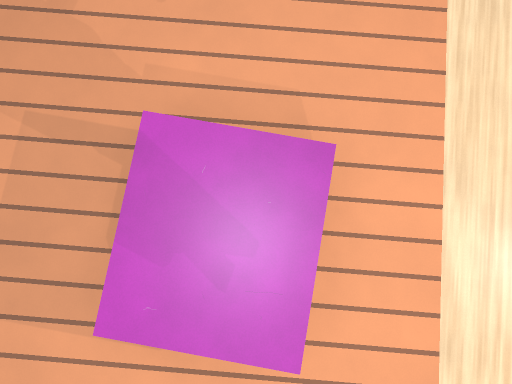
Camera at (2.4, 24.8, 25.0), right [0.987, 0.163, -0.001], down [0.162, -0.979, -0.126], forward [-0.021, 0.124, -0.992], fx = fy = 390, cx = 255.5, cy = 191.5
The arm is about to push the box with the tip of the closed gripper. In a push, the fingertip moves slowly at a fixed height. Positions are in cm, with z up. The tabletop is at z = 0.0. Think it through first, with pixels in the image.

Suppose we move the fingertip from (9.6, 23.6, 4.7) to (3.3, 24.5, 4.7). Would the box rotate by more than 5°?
Center of mass: (222, 237)
Path: (392, 288) to (272, 250)
Looking along the push, its line passes 0.1 cm right of the center of mass.
That leaves almost no lever to turn it.
Answer: No.
